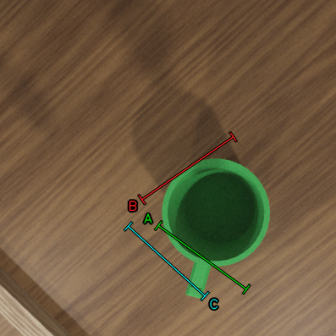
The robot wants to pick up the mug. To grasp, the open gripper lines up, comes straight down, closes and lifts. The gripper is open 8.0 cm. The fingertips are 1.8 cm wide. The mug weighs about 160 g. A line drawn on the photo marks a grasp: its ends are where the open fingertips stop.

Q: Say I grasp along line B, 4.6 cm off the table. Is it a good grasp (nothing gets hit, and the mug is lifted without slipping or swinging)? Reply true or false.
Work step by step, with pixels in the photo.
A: Open fingertips: (141, 199) and (233, 136)
Way in: clear.
The fingers overlap it by 2.9 cm from their tips.
They meet a corner or a slope.
That's too steep for friction to hold.
Answer: false
